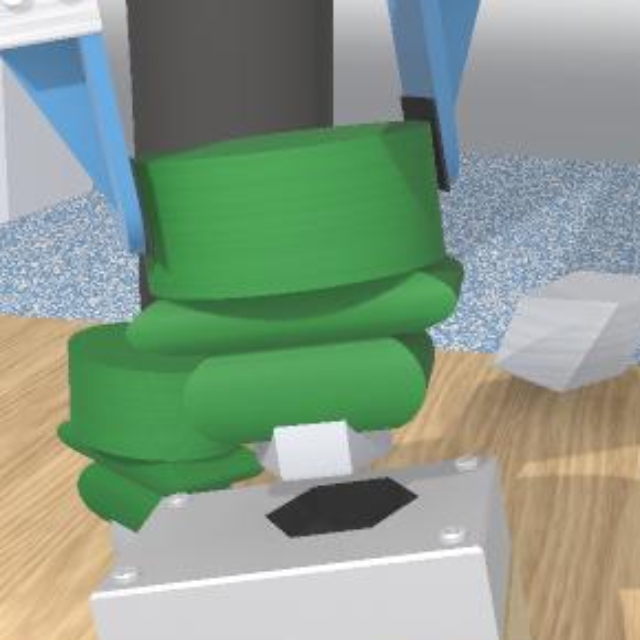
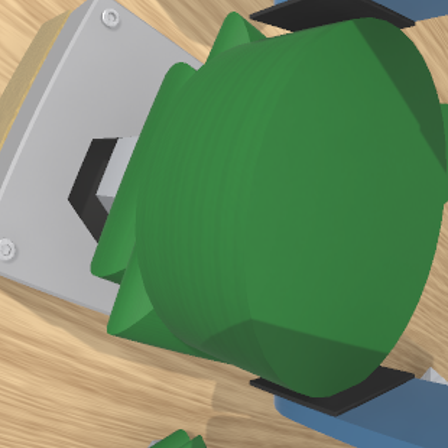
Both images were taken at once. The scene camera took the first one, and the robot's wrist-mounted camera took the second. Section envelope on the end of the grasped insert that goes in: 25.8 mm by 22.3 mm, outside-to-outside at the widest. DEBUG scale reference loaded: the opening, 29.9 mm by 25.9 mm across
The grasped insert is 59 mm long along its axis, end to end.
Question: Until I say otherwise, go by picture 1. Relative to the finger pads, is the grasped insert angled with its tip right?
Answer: no

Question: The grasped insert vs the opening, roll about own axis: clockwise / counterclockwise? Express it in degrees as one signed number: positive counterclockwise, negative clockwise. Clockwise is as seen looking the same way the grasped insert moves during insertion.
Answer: 2

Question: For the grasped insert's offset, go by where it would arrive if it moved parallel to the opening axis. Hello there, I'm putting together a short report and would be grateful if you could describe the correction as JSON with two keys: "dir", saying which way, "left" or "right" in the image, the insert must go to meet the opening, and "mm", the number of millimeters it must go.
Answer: {"dir": "right", "mm": 1}

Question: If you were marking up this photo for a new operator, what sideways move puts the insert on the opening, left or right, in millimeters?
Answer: Right, 1 mm

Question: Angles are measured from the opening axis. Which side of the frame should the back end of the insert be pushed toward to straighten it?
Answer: Left

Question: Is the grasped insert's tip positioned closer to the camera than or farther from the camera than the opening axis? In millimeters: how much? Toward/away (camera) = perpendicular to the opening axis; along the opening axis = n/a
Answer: 0 mm

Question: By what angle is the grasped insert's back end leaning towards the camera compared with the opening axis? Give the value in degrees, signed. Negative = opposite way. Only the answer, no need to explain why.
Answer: -1
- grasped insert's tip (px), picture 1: [325, 459]
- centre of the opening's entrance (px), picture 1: [341, 506]
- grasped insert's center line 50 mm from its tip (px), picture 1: [286, 193]
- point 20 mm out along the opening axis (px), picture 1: [321, 405]
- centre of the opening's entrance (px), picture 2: [125, 192]
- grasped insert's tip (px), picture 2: [145, 186]
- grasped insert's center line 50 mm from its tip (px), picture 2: [318, 199]
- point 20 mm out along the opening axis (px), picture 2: [169, 191]
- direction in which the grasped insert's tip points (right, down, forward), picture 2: [-0.72, -0.05, 0.69]
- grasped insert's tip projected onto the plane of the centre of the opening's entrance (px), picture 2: [126, 187]
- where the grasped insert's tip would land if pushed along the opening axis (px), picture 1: [335, 507]

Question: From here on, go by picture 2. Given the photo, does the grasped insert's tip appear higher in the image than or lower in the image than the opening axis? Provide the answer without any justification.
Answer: higher

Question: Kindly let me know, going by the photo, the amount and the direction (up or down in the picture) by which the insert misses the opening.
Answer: Up, 1 mm
